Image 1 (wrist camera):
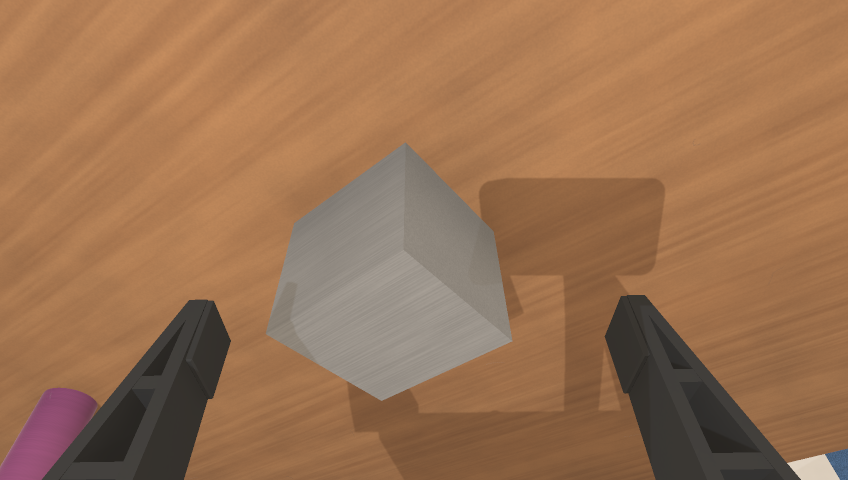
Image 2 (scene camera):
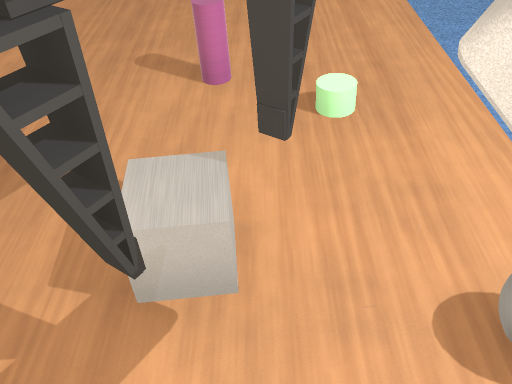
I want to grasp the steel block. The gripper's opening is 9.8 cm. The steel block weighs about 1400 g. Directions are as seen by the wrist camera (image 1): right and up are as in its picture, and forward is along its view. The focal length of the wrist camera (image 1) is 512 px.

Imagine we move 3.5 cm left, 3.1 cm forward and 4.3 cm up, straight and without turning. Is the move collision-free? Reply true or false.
true
